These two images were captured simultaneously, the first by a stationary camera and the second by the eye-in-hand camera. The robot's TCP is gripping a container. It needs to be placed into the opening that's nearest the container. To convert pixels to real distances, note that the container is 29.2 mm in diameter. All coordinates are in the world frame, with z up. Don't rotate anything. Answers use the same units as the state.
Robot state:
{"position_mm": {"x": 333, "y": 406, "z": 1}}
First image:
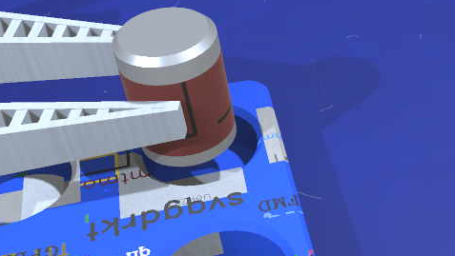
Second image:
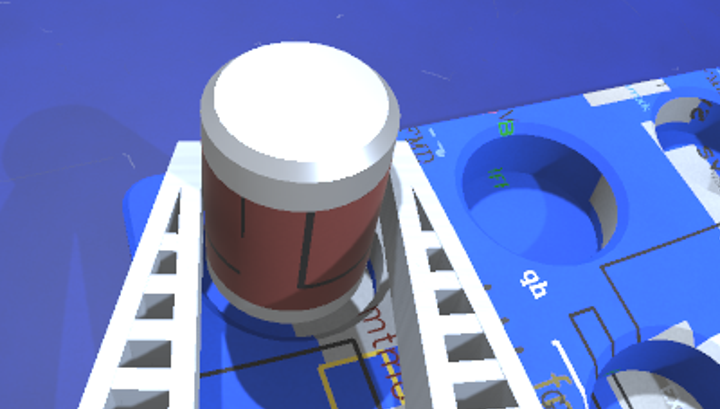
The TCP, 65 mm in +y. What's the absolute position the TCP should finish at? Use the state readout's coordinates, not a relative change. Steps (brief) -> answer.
Now at {"x": 333, "y": 406, "z": 1}
Move by {"x": 0, "y": 65, "z": 0}
x: 333 + 0 = 333
y: 406 + 65 = 471
z: 1 + 0 = 1
=> {"x": 333, "y": 471, "z": 1}
